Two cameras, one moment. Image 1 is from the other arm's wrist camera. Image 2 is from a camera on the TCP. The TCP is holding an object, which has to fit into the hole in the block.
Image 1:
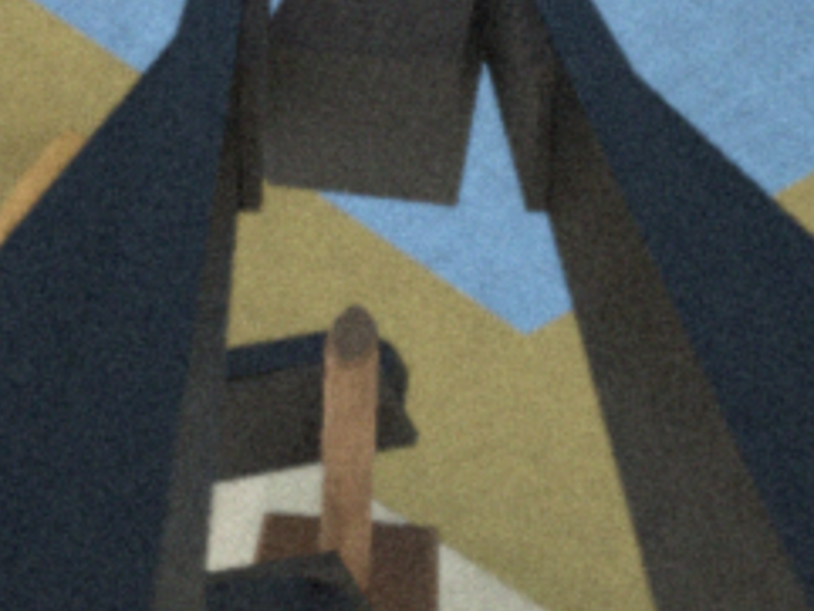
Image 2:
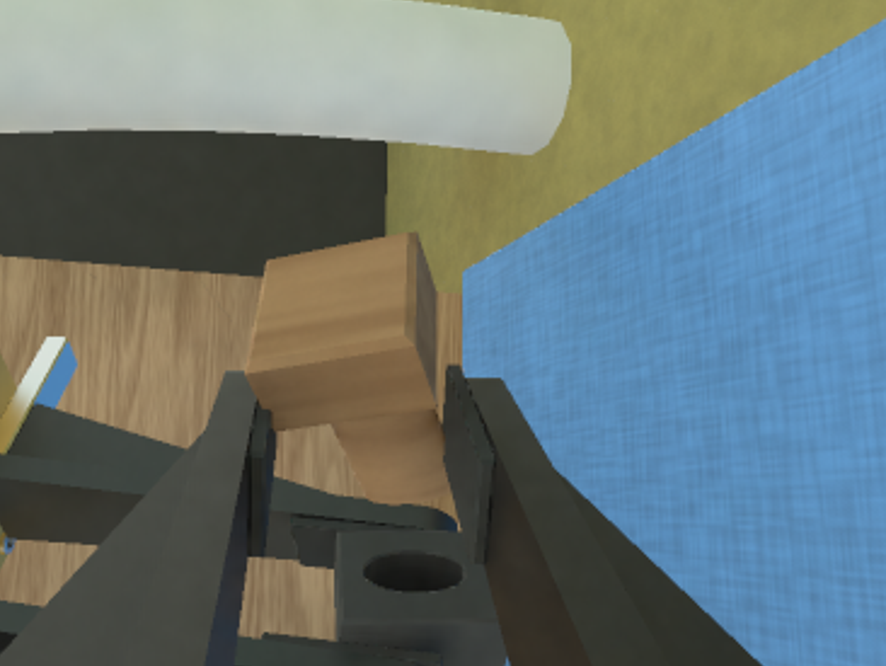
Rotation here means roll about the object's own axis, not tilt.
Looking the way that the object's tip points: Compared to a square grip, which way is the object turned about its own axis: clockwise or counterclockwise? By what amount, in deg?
clockwise, 4°
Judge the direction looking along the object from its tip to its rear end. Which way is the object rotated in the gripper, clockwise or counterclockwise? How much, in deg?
counterclockwise, 4°
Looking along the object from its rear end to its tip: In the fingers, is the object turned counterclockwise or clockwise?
clockwise
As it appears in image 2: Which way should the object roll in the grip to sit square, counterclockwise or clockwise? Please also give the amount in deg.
counterclockwise, 4°
